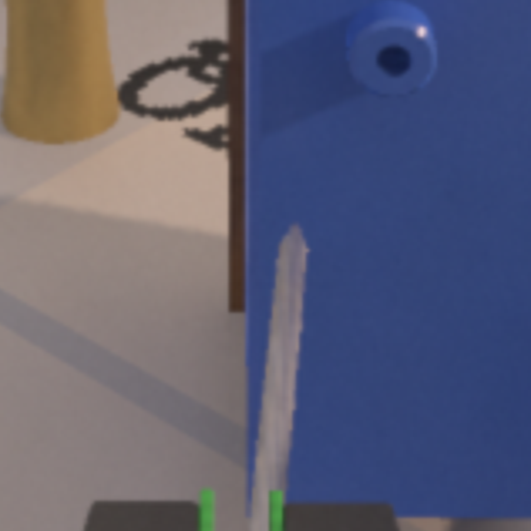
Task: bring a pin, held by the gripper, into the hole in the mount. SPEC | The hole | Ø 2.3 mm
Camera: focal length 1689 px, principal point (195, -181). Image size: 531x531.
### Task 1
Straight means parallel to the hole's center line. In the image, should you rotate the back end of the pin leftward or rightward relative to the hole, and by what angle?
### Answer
Rightward, 5°

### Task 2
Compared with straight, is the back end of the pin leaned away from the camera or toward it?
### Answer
Away from the camera

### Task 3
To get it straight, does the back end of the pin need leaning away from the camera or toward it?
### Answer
Toward the camera

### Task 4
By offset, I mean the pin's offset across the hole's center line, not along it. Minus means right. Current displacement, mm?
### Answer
7.7 mm

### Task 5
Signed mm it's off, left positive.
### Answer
7.7 mm

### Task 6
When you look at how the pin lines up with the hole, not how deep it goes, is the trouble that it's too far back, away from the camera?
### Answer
Yes
